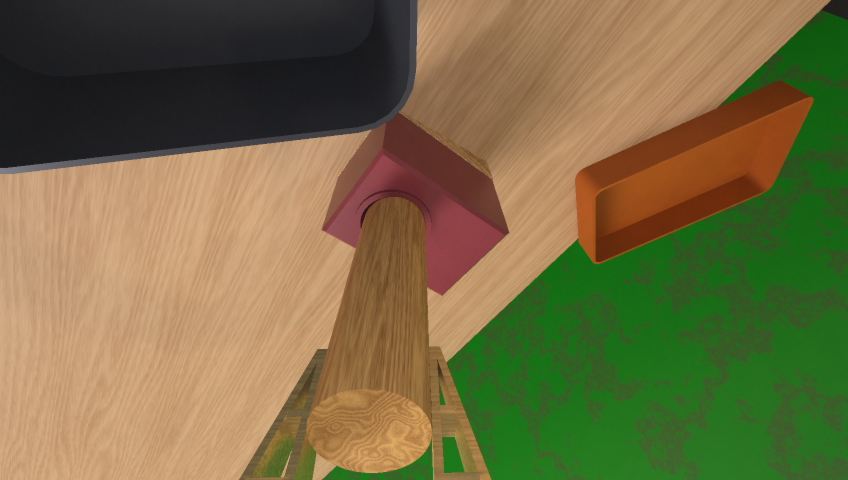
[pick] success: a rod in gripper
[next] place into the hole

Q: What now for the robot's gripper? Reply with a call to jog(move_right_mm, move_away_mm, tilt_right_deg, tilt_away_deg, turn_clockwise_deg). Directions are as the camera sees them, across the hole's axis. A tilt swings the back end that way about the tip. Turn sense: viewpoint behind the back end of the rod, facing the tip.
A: jog(-0.6, 7.3, 1, 9, 0)
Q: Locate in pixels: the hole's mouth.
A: [393, 225]
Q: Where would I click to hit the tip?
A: [394, 225]
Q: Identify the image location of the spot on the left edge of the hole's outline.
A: [360, 222]
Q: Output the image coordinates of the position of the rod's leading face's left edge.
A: [363, 222]
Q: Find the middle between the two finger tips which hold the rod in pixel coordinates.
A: [379, 353]
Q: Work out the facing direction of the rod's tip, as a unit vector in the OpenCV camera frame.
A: [-0.01, -0.46, 0.89]
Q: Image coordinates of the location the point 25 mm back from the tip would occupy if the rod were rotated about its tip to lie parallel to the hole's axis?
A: [392, 259]
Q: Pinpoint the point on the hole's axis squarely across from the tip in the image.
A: [392, 238]
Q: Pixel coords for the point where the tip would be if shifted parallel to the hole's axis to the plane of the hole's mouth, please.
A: [395, 212]
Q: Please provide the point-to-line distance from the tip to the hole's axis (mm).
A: 7 mm
